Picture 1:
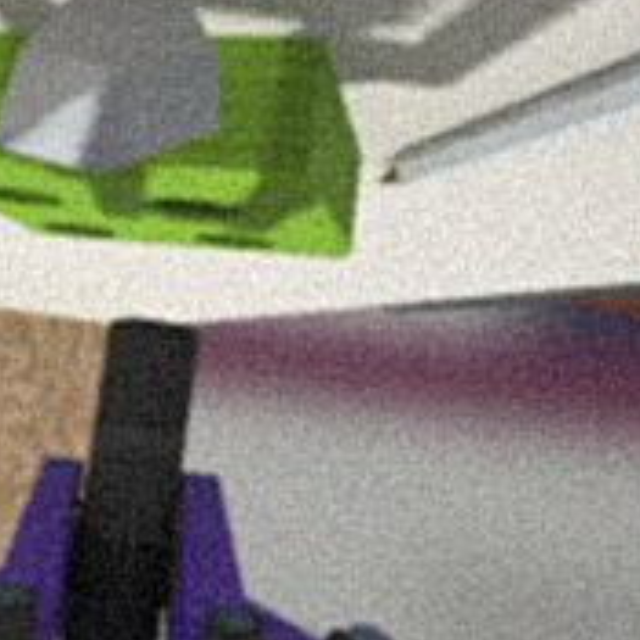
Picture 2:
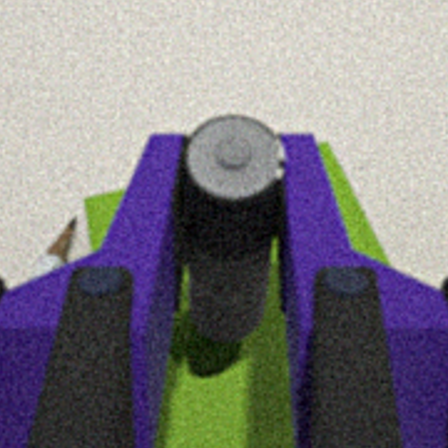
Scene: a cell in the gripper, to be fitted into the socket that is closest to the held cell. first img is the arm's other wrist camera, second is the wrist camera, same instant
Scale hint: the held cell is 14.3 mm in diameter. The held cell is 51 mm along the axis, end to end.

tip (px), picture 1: [155, 327]
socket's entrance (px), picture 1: [198, 208]
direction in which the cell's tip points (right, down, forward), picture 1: [0.15, -0.96, 0.22]
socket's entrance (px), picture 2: [205, 340]
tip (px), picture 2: [227, 302]
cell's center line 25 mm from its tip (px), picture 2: [230, 239]
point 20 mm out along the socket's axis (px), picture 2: [203, 285]
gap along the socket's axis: 19.9 mm
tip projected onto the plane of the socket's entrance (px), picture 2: [227, 356]
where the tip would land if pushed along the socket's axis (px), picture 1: [170, 201]
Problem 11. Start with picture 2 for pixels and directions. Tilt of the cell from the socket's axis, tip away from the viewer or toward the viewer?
away
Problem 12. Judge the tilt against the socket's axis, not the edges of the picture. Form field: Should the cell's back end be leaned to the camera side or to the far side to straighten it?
The back end should be leaned 8.1° to the far side.
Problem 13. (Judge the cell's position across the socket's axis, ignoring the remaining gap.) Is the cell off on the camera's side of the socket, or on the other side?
the camera's side
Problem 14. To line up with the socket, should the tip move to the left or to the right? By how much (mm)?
4.4 mm left
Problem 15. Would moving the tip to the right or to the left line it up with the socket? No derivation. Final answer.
left
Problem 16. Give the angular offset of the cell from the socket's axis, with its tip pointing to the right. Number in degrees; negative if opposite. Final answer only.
-1.0
